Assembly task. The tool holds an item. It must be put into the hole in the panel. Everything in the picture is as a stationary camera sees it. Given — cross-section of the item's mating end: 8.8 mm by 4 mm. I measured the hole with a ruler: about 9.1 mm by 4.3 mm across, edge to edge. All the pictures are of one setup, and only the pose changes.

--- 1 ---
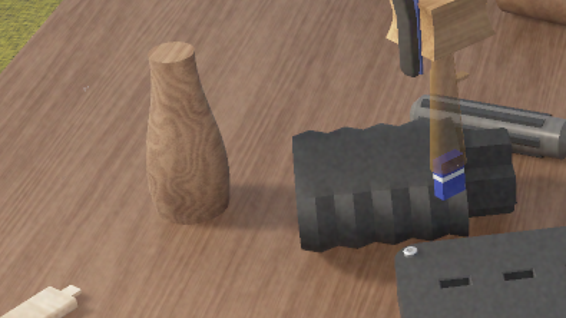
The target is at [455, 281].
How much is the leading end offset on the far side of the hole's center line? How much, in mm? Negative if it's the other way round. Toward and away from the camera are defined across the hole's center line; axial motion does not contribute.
6.6
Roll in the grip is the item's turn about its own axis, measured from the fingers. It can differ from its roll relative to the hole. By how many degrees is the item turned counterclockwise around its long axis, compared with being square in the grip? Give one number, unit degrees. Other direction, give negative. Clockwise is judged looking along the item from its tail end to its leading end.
-10
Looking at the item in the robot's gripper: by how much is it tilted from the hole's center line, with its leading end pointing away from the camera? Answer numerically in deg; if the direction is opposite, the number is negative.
0
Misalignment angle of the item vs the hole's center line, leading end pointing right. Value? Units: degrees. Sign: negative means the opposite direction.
0

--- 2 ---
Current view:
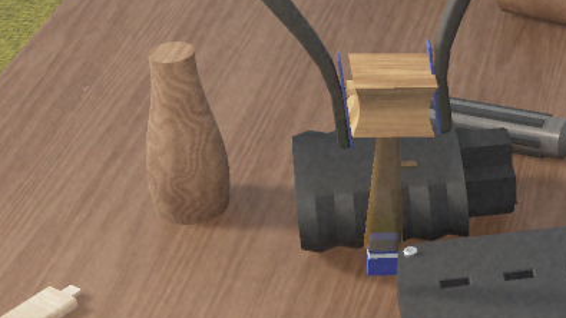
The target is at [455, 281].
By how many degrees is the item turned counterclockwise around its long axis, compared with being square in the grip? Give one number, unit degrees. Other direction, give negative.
0
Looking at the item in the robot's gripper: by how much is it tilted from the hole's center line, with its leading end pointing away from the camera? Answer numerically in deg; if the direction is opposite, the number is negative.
0
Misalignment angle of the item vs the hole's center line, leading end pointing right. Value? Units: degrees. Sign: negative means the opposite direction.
-7

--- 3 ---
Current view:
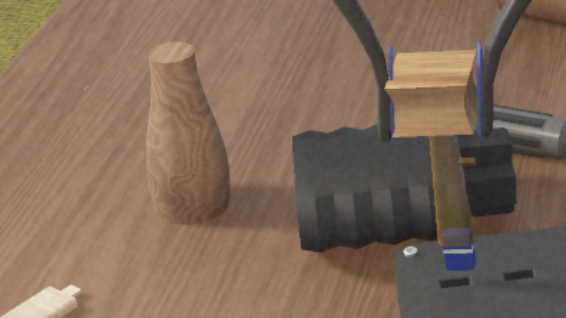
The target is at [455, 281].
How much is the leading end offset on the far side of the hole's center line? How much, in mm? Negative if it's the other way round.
0.3
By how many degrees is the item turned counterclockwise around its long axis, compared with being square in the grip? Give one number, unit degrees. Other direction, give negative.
-16
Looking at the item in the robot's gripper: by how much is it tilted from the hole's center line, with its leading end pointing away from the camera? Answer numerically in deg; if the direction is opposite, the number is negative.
0
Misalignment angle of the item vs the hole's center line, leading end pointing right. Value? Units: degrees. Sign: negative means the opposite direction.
5

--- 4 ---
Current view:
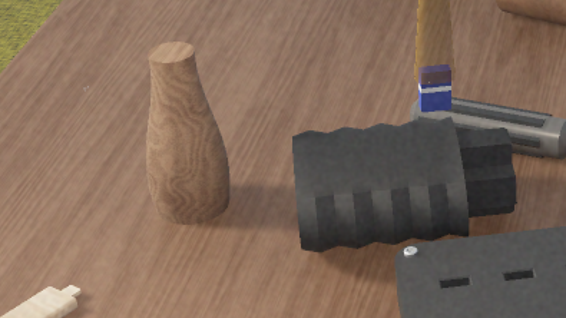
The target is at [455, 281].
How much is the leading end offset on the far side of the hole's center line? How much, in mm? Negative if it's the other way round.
-2.2
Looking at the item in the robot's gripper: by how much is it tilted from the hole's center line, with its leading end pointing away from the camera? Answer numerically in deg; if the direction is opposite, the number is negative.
0
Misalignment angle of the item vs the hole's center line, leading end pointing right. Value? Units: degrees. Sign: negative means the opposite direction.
-2
